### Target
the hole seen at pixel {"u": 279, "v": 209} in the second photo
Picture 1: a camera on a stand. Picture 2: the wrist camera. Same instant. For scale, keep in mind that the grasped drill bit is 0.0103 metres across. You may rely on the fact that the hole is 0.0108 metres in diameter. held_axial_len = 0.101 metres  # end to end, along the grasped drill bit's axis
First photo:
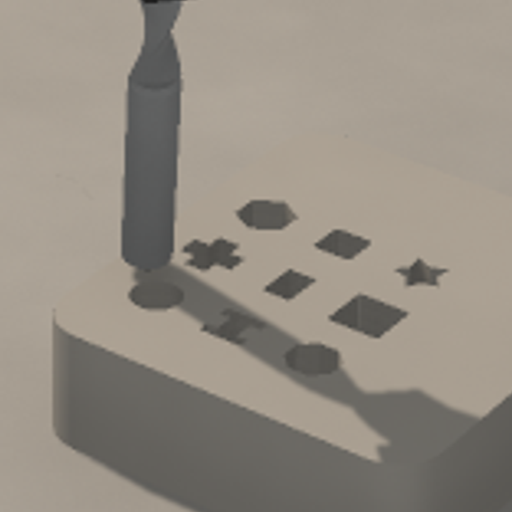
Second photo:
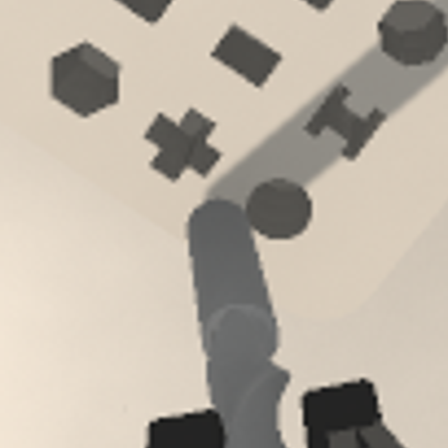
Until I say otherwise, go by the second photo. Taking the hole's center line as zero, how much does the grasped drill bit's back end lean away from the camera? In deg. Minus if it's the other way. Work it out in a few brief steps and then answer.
Leading end at (217, 226)
50 mm back along its center line: (244, 357)
If it were straight, that would be at (178, 365)
The difference has a component of 19.0 px towards the camera
At about 6.89 px/mm, that's 19.0 / 6.89 = 2.8 mm
Its back end leans asin(2.8 / 50) = 3° that way, so its leading end points away from the camera
=> -3

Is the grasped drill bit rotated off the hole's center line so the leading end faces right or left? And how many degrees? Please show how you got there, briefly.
Leading end at (217, 226)
50 mm back along its center line: (244, 357)
If it were straight, that would be at (178, 365)
The difference has a component of 62.2 px right
At about 7.87 px/mm, that's 62.2 / 7.87 = 7.9 mm
Its back end leans asin(7.9 / 50) = 9° that way, so its leading end points left
=> 9 deg left

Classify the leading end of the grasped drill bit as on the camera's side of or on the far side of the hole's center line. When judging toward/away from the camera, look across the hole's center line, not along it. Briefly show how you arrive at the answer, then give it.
The second photo: leading end at (217, 226), hole at (279, 209)
The first photo: leading end at (146, 256), hole at (156, 295)
Let g be the gap along the axis, d the offset away from the second photo's camera, and s the offset to the right in the second photo
s ≈ -9.2 mm
In the second photo it looks 4.3 mm out along the axis: 0.35 g + 0.93 d + 0.06 s = 4.3
In the first photo it looks 7.6 mm out along the axis: 0.84 g + 0.12 d - 0.53 s = 7.6
Solving: g = 2.6 mm, d = 4.2 mm
=> Far side

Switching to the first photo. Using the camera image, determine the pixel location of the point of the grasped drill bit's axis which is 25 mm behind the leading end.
(151, 158)

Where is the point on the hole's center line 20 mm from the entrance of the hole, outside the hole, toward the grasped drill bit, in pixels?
(158, 207)

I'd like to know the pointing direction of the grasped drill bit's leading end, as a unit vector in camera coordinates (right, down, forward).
[-0.01, 0.77, 0.64]

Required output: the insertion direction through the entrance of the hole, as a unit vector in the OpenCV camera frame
[0.00, 0.86, 0.51]

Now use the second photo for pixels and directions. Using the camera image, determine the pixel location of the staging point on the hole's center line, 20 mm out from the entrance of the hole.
(271, 255)

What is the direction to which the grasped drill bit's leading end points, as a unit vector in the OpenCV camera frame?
[-0.06, -0.29, 0.96]

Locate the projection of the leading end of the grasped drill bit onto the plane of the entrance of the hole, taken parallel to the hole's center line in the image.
(219, 220)

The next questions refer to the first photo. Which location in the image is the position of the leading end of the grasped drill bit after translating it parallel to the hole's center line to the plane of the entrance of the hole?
(146, 268)
